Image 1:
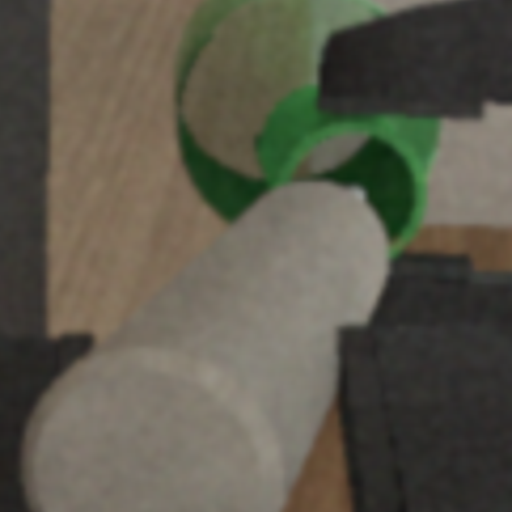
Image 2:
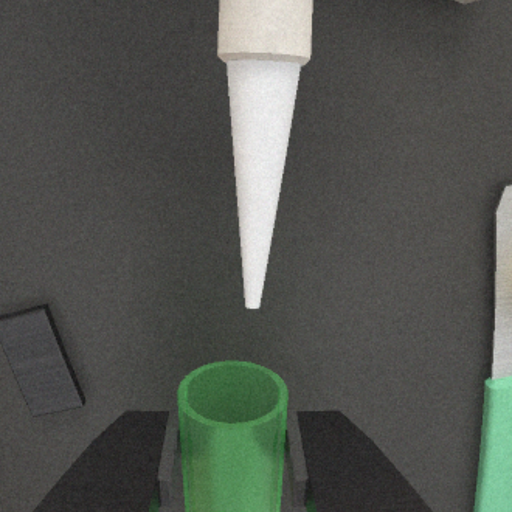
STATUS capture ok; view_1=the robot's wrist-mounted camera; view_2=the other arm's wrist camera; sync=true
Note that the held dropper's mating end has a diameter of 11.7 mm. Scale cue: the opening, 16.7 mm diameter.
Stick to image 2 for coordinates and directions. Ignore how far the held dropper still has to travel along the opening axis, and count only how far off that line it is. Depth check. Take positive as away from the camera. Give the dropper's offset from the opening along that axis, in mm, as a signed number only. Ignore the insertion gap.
+2

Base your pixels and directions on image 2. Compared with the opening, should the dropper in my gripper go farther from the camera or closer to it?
It should go closer to the camera.

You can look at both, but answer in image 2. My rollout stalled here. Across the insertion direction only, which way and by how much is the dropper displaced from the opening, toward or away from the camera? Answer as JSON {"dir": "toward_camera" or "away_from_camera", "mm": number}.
{"dir": "away_from_camera", "mm": 2}

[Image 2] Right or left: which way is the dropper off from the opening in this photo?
It's off to the right.

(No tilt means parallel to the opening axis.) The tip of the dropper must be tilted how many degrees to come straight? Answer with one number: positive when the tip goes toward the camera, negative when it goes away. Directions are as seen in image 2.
-12.2°

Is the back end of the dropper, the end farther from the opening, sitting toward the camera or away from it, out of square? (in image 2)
Away from it

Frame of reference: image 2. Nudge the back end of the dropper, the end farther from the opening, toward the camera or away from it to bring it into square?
Toward the camera

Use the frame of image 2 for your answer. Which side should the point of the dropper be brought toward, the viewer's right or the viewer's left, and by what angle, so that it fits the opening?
The viewer's right, 2.1°

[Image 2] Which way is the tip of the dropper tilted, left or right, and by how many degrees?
Left, 2.1 degrees

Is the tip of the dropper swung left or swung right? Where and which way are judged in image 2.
It's swung left.
